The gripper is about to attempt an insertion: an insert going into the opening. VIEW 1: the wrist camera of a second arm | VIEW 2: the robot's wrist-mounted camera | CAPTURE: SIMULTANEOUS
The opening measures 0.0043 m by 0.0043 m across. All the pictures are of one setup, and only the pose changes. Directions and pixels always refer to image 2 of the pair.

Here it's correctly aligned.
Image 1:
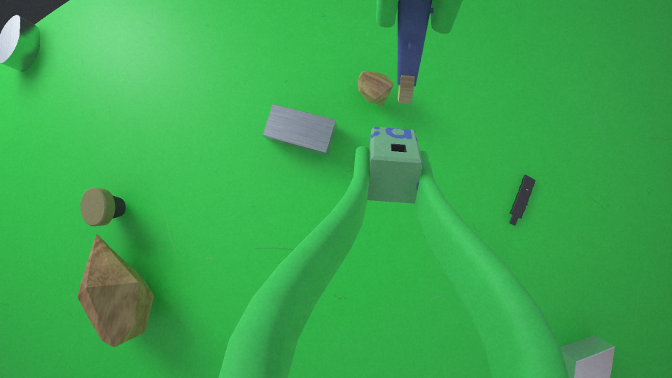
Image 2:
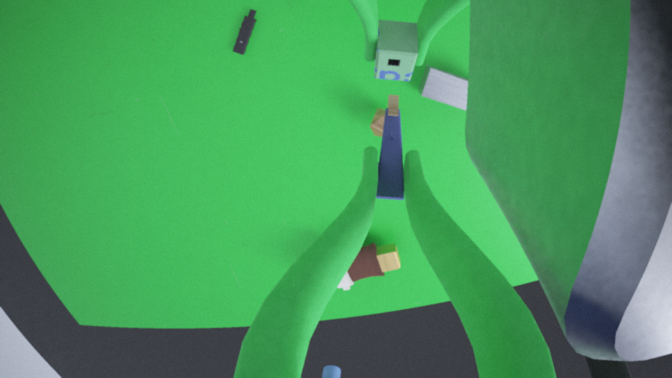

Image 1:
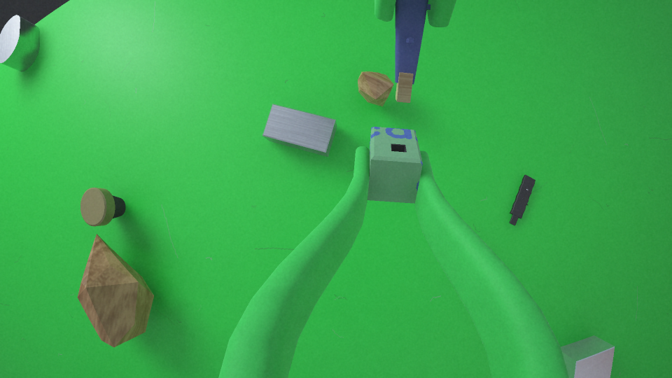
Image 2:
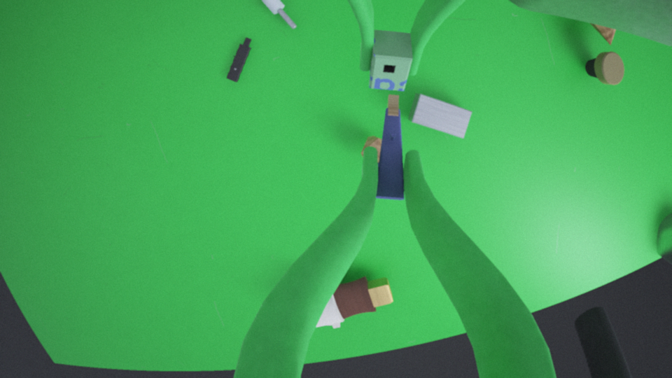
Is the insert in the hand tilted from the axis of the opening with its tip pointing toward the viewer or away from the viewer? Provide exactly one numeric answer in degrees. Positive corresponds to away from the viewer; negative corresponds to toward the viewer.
-10

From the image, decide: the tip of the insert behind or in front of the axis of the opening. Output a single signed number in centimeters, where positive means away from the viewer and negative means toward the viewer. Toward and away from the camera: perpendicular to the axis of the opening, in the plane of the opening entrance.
-0.3
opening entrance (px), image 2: (389, 68)
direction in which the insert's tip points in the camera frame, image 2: [0.08, -0.97, 0.21]
